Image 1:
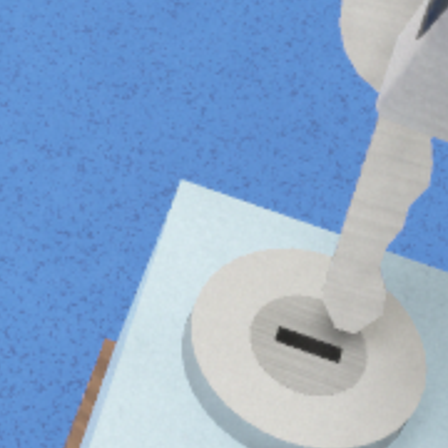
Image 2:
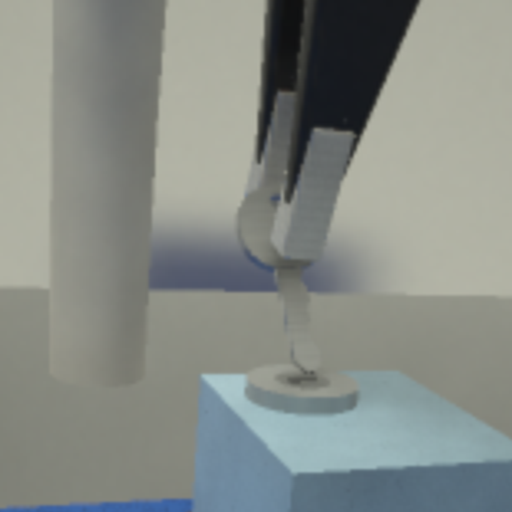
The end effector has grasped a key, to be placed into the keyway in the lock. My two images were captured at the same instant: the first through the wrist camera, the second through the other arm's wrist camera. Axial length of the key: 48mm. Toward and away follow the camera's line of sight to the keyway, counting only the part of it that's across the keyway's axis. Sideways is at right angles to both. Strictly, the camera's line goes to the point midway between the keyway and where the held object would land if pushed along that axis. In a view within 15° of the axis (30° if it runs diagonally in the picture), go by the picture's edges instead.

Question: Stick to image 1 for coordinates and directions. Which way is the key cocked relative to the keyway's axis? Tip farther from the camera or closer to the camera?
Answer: closer
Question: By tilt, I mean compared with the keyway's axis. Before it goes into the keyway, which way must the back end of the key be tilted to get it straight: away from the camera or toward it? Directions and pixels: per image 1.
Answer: The back end must be tilted 33° toward the camera.
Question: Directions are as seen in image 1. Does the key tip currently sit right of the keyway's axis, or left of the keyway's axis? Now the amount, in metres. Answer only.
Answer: right, 0.0025 m
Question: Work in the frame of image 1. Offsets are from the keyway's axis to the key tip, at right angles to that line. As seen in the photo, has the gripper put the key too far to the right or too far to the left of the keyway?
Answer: It has put it too far to the right.
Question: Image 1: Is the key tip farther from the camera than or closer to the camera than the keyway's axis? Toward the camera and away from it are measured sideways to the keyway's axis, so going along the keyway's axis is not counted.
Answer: farther
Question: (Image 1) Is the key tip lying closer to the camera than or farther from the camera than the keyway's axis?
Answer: farther
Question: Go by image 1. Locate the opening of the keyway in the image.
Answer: x=308, y=344
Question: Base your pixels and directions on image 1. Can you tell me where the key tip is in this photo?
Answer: x=345, y=328
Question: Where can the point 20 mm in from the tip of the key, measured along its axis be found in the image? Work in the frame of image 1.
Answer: x=401, y=159
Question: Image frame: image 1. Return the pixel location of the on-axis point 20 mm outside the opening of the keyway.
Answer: x=366, y=238
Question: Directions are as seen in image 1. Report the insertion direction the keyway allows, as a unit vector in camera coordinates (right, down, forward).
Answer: [-0.08, 0.59, 0.80]
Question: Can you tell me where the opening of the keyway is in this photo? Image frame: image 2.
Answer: x=302, y=380
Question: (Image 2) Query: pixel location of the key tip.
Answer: x=310, y=372
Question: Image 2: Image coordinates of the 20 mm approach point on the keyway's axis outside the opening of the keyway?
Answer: x=310, y=295
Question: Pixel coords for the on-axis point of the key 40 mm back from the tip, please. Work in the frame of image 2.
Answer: x=278, y=217
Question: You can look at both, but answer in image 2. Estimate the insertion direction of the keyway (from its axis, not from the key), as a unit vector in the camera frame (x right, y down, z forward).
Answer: [-0.08, 0.95, 0.32]
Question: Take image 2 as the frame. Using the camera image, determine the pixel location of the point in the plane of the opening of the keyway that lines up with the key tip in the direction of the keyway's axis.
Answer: x=310, y=375
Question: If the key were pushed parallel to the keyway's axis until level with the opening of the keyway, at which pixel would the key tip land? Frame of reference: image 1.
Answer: x=343, y=331
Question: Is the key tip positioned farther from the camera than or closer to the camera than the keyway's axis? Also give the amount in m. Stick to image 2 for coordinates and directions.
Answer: farther, 0.0043 m
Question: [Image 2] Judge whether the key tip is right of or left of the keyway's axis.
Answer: right
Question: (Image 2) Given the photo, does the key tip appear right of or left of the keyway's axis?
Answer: right
